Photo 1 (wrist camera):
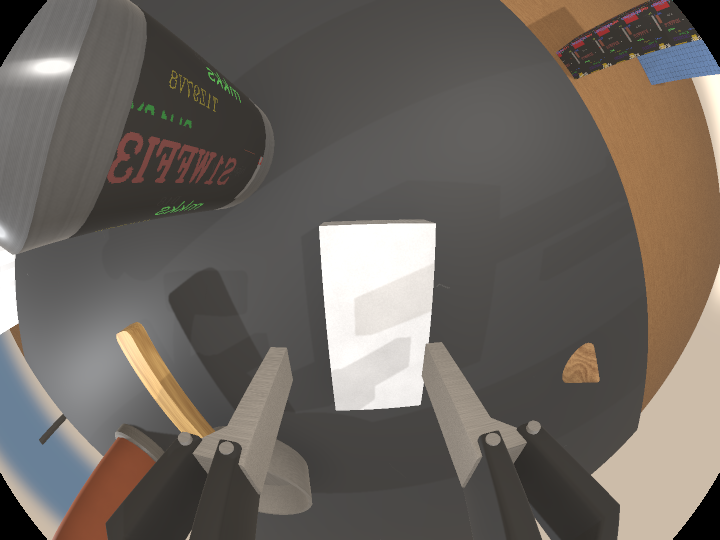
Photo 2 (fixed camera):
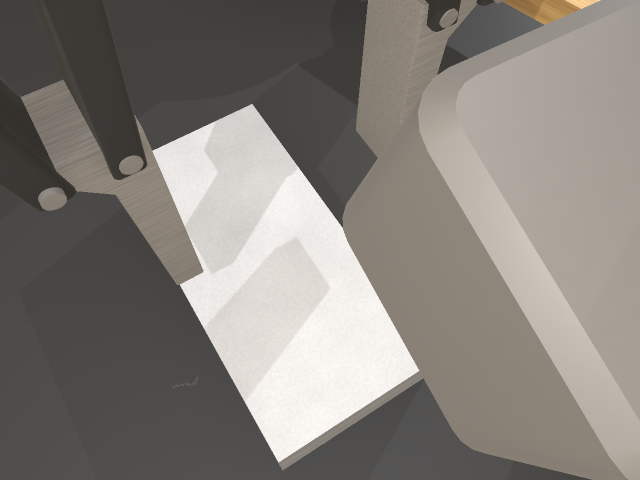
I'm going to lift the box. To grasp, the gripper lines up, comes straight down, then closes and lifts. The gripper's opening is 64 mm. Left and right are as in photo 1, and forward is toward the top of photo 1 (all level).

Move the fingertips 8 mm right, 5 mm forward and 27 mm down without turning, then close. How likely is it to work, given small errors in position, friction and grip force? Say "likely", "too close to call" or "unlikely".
too close to call

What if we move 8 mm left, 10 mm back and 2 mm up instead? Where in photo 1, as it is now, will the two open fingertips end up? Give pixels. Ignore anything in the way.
[276, 382] and [406, 380]
